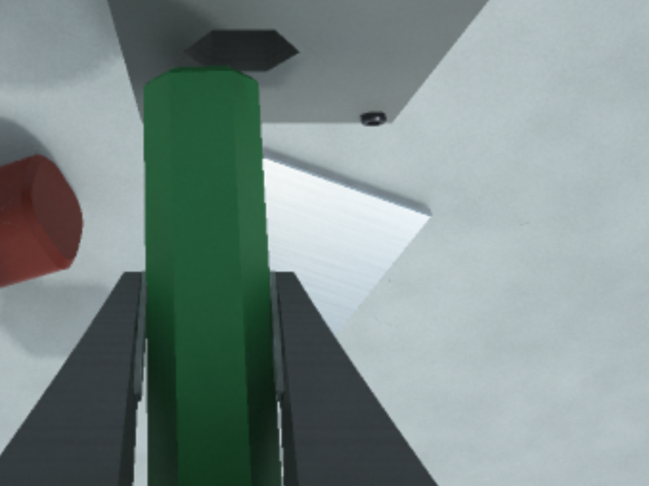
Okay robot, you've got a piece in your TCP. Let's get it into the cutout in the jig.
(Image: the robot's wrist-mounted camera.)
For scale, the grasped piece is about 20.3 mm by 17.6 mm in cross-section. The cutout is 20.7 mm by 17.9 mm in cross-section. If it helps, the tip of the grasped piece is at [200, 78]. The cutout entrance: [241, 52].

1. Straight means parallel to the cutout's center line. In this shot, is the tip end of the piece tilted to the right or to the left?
It's tilted to the left.

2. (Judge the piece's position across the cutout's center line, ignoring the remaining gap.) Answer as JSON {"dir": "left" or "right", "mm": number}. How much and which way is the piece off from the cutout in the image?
{"dir": "left", "mm": 7.2}

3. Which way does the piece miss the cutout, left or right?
left

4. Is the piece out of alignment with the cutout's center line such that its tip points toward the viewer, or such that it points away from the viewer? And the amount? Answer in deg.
7.3 degrees toward

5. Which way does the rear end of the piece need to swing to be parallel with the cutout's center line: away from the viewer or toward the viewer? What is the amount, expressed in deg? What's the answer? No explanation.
7.3 degrees toward

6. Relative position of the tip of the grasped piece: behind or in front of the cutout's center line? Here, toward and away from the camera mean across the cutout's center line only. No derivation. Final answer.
Behind

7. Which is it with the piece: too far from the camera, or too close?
Too far from the camera, 2.2 mm.

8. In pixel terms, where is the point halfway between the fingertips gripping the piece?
[208, 275]

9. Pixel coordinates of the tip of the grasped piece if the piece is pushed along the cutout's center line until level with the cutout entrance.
[200, 57]

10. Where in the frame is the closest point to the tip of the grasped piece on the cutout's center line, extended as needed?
[241, 73]
